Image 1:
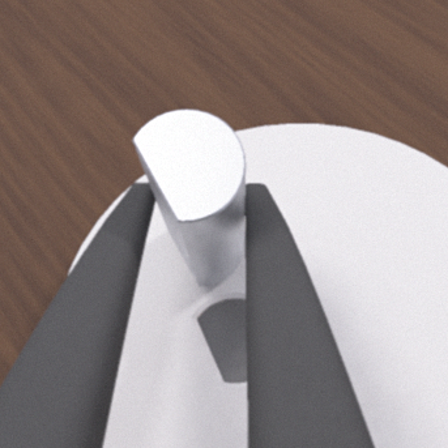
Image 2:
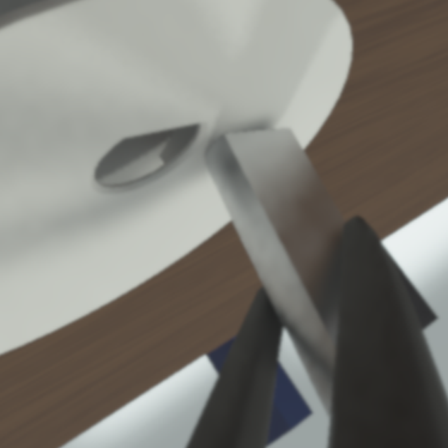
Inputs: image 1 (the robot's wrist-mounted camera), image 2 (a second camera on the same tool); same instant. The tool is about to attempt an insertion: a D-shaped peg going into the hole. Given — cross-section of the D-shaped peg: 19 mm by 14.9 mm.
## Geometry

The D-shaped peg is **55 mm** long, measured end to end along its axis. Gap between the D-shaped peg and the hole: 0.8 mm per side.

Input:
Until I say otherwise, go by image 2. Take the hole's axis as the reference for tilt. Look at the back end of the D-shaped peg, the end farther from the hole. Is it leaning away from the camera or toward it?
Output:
Toward it

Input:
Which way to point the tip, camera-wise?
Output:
Toward the camera.

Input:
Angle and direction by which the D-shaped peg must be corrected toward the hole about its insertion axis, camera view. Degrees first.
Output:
7° clockwise

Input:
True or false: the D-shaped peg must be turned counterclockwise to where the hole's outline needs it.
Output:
False

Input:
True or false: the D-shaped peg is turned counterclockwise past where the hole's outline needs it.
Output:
True

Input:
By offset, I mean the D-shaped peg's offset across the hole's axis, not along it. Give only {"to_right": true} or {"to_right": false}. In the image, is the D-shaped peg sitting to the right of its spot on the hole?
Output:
{"to_right": true}

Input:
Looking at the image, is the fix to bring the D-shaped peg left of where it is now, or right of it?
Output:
The fix is to bring it left.

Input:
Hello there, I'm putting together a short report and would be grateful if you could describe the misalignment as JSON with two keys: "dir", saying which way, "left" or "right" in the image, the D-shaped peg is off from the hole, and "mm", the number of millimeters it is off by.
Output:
{"dir": "right", "mm": 16}

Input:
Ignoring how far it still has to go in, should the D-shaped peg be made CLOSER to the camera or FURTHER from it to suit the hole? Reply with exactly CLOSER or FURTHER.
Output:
CLOSER

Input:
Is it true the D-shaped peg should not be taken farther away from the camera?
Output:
Yes

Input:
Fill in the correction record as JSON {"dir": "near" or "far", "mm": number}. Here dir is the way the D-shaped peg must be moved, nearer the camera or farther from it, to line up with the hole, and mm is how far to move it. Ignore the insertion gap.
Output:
{"dir": "near", "mm": 17}

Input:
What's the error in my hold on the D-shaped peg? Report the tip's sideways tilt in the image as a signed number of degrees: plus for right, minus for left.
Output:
7°

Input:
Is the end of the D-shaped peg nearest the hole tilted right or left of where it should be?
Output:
right

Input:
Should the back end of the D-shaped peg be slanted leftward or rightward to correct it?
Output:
It should be slanted rightward.
